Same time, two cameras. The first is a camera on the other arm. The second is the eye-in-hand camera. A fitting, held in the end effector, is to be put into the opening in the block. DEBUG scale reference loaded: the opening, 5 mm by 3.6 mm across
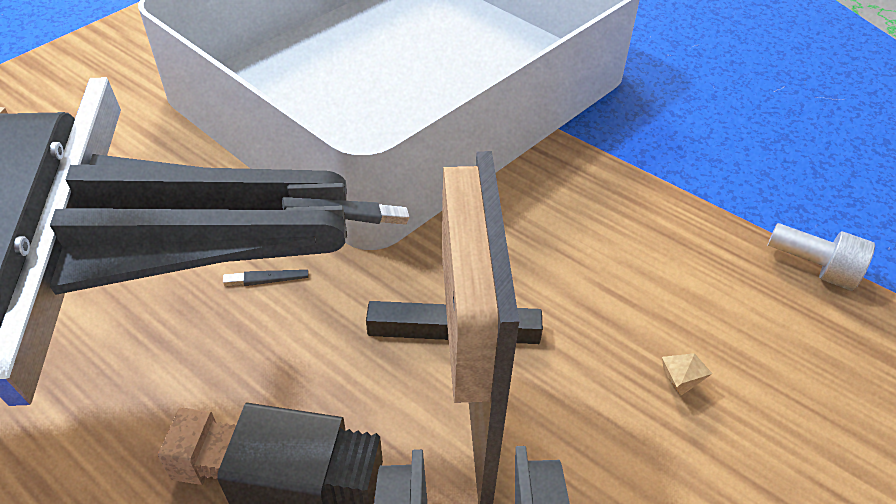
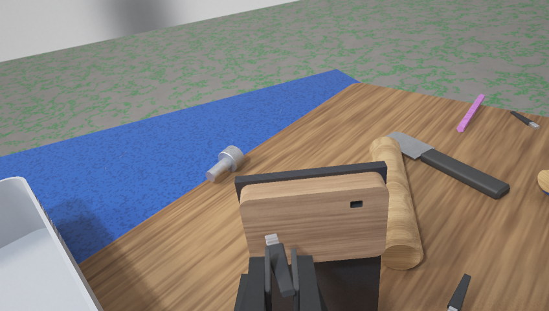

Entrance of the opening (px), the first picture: (453, 301)
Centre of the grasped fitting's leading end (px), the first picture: (406, 215)
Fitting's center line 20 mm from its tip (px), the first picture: (340, 209)
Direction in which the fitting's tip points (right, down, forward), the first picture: [0.91, 0.07, 0.42]
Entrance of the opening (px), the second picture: (356, 204)
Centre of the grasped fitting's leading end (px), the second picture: (271, 238)
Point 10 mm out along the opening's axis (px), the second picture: (362, 221)
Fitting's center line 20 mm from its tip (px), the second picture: (279, 264)
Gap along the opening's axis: 11.4 mm
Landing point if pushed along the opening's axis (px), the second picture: (271, 217)
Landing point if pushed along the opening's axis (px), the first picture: (445, 214)
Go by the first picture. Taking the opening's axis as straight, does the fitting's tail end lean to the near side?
Yes
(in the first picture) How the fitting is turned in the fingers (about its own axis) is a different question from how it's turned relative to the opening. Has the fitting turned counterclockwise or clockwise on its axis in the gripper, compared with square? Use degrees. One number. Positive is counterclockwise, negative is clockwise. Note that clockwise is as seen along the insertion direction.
7
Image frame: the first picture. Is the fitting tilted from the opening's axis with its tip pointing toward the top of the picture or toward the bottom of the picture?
Down
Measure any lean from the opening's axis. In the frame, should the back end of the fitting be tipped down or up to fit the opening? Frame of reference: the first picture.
down
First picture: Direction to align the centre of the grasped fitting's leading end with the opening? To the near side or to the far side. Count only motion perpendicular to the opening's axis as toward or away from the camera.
Near side
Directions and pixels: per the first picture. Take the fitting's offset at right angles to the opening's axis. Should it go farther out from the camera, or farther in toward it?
Farther in toward the camera, 25.2 mm.
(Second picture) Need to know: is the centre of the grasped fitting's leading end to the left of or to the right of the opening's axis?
Left
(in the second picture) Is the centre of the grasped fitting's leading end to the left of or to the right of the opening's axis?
Left
